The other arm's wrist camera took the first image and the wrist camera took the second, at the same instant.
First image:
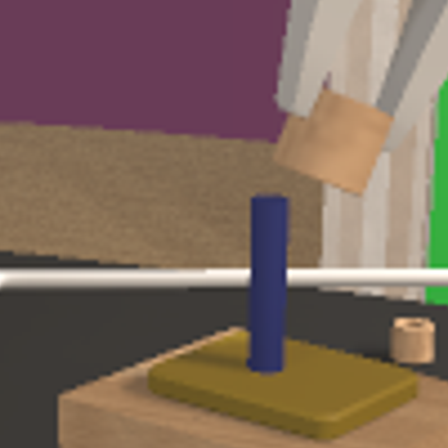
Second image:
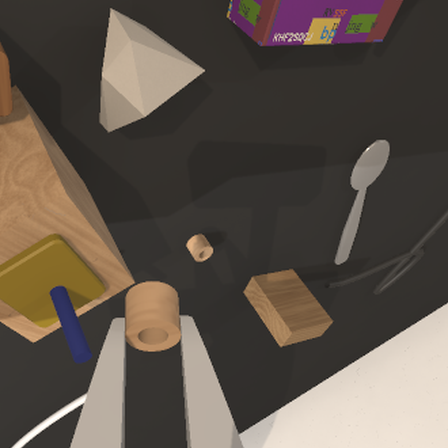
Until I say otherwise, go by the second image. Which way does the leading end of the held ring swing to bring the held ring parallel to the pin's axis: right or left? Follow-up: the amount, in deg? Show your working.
Leading end at (152, 297)
10 mm back along its center line: (152, 329)
If it were straight, that would be at (167, 328)
The difference has a component of 14.5 px left
At about 4.05 px/mm, that's 14.5 / 4.05 = 3.6 mm
Its rear end leans asin(3.6 / 10) = 21° that way, so its leading end points right
So: left, 21 degrees

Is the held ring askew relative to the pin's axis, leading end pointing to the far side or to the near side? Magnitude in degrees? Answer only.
far side, 7 degrees

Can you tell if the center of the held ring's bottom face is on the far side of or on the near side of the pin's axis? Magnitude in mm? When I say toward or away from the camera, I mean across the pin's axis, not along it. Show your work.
The second image: leading end at (152, 297), pin at (83, 357)
The first image: leading end at (316, 179), pin at (270, 198)
Let g be the gap along the axis, d the offset away from the second image's camera, and s the offset to the right in the second image
s ≈ 25.3 mm
In the second image it looks -8.0 mm out along the axis: 0.87 g + 0.49 d - 0.05 s = -8.0
In the first image it looks 6.2 mm across the axis (right is positive): -0.68 d - 0.74 s = 6.2
Solving: g = 12.9 mm, d = -36.6 mm
So: near side, 36.6 mm
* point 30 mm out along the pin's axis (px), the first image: (275, 22)
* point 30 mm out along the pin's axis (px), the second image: (114, 439)
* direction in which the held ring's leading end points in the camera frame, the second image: [-0.02, -0.79, 0.62]
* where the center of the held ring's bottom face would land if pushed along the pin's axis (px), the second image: (133, 263)
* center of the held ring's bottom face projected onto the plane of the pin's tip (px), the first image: (312, 267)

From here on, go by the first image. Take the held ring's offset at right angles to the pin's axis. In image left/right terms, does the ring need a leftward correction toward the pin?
Yes

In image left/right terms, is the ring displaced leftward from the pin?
No
